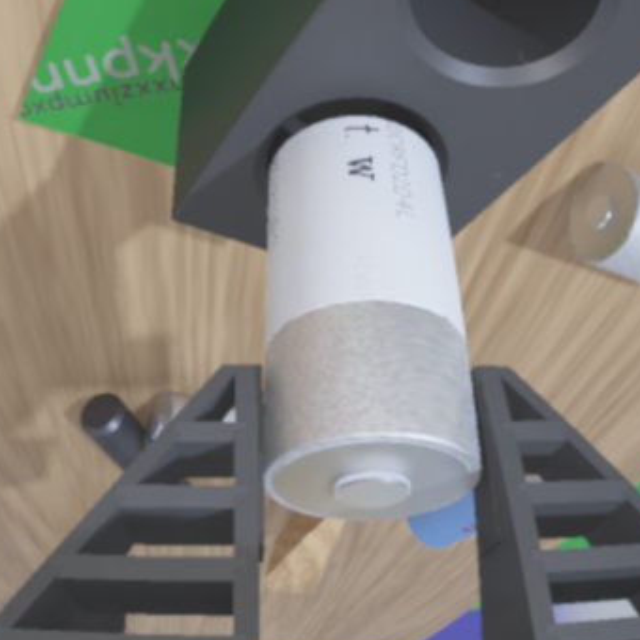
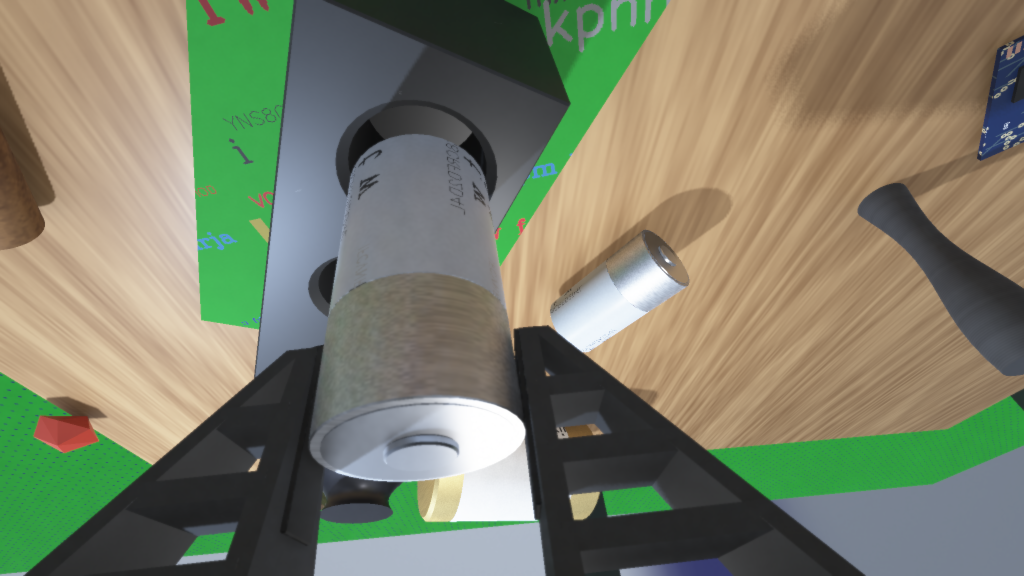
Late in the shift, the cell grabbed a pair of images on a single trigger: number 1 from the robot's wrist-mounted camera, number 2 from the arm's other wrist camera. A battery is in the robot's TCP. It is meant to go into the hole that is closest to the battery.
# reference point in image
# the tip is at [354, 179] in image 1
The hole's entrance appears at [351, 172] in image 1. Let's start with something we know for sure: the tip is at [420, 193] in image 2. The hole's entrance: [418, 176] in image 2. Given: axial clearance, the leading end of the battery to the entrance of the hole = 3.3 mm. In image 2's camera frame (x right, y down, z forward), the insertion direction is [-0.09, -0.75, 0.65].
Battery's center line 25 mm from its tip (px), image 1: [363, 311]
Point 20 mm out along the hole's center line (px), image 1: [363, 271]
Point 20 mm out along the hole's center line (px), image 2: [414, 247]
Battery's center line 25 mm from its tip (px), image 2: [420, 292]
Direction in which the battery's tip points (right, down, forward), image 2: [-0.13, -0.76, 0.64]
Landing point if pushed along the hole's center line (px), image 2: [420, 183]
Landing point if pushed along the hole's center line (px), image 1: [352, 164]
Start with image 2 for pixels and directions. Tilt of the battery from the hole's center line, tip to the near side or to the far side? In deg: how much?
0°
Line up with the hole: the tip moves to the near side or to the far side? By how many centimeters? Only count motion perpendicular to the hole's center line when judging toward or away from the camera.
0.17 cm to the near side
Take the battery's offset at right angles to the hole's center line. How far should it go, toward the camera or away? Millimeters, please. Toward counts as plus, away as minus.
+1.7 mm
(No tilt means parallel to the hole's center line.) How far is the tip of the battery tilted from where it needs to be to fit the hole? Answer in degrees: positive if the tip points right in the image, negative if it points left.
-2°
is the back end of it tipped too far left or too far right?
right
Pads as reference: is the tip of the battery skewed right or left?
Left
